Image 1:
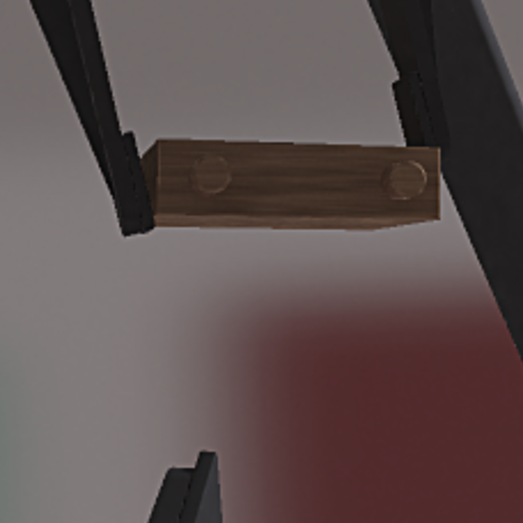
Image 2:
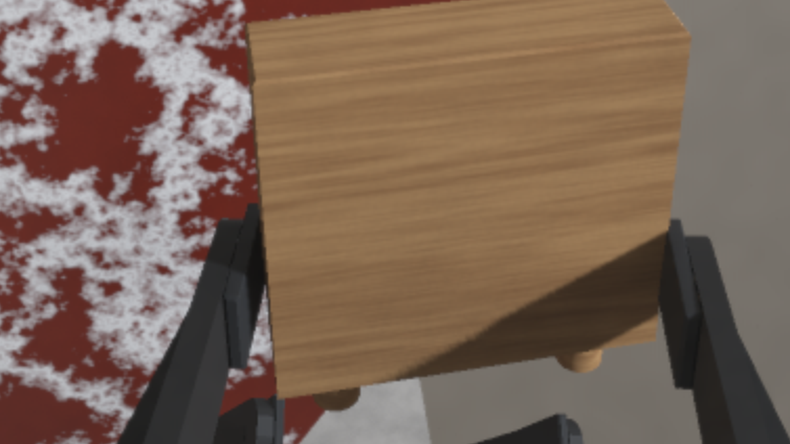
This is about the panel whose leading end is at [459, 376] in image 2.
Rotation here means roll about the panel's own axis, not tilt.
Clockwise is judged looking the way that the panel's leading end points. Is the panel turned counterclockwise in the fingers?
yes

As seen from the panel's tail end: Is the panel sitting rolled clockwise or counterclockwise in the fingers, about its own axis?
counterclockwise

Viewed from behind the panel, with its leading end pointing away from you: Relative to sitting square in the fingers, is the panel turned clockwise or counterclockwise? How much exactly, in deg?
counterclockwise, 14 degrees

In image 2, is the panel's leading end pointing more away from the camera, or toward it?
away

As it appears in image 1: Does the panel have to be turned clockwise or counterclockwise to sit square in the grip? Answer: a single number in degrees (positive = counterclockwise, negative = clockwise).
14
